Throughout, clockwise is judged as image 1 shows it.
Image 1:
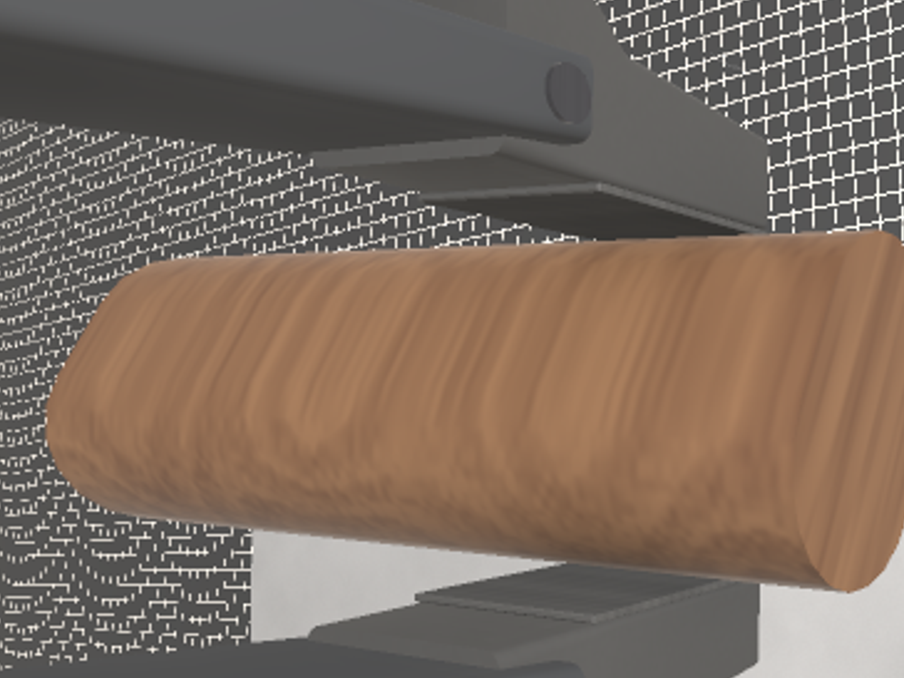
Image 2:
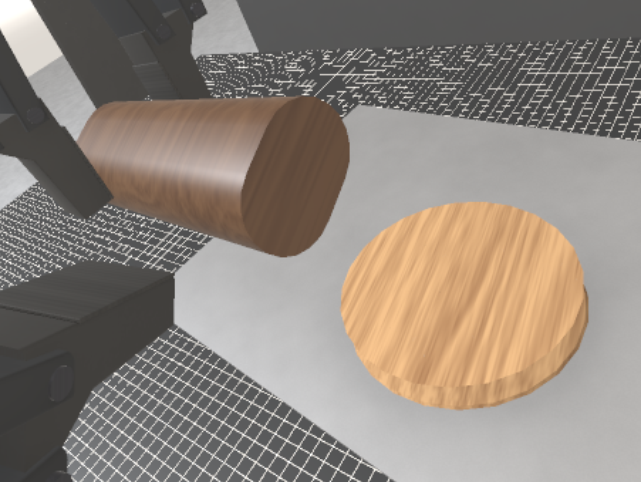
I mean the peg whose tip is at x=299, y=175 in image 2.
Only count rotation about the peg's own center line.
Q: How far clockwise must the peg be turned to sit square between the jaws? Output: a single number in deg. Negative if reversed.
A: -27
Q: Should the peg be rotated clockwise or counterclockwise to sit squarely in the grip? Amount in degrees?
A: 27° counterclockwise
